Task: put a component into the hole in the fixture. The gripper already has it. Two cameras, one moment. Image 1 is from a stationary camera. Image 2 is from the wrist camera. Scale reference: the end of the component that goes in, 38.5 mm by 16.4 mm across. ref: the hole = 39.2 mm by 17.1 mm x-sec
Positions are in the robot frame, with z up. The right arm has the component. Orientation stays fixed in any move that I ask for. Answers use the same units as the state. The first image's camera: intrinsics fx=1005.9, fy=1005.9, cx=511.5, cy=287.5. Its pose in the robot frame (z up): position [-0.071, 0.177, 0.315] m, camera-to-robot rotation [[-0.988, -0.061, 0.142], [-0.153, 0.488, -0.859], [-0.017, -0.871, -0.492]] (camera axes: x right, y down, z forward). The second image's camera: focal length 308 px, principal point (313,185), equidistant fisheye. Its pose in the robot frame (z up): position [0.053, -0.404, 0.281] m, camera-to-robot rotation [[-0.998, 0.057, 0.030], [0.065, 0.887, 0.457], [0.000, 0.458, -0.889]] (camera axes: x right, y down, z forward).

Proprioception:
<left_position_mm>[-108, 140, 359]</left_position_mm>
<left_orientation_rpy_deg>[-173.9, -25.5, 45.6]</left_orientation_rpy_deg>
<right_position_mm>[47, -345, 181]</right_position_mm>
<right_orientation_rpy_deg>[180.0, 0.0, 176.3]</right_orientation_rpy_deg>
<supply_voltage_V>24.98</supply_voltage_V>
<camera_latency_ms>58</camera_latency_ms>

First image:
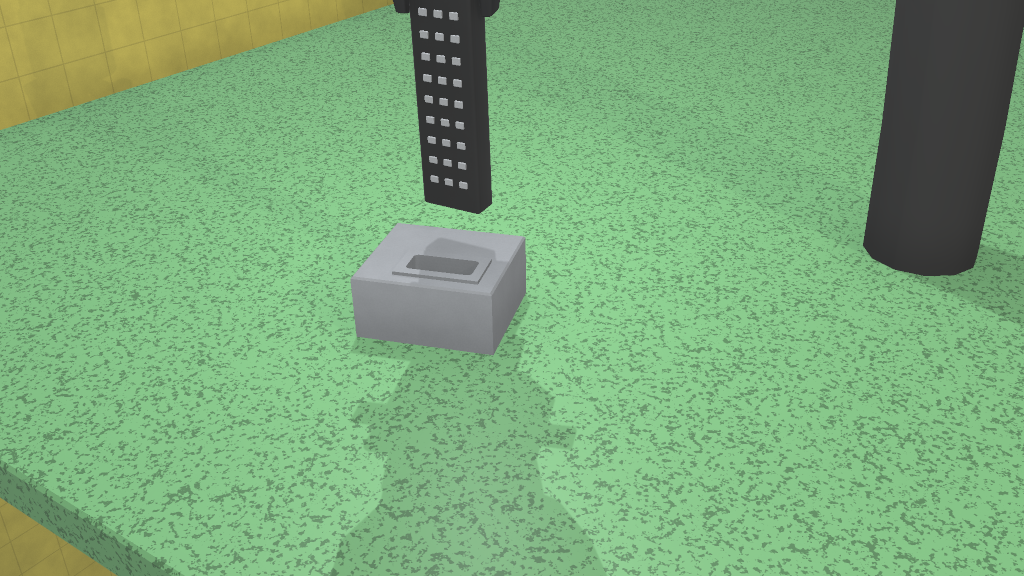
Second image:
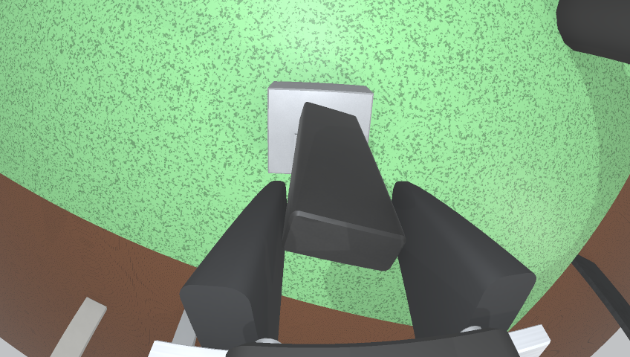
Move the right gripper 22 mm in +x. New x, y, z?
[69, -345, 181]
